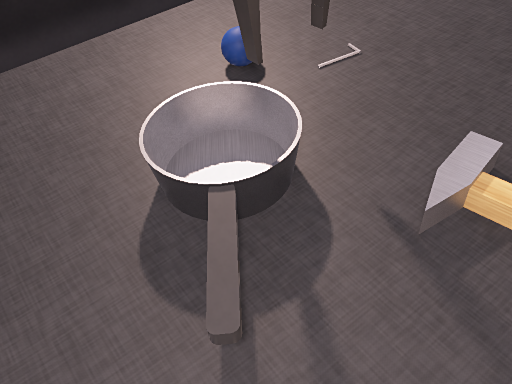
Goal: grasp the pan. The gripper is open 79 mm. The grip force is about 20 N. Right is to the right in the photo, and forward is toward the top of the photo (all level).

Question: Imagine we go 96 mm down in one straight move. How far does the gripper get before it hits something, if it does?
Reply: All the way
